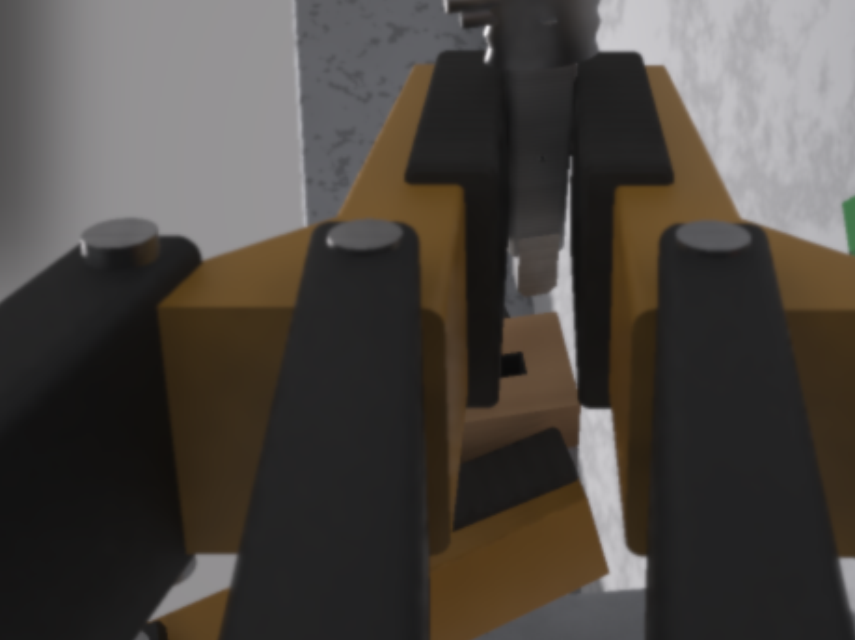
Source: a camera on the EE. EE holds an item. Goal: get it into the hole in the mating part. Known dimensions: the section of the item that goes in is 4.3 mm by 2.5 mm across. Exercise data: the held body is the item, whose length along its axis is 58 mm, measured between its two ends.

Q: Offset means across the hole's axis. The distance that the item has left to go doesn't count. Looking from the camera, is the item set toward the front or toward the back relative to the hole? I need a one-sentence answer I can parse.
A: It is set toward the back.
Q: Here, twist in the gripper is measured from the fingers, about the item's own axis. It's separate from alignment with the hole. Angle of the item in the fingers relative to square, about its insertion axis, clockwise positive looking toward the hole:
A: -12°
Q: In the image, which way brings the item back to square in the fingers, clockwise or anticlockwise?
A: clockwise
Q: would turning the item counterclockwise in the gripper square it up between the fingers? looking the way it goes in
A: no
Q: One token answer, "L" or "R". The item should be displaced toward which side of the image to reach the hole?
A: L
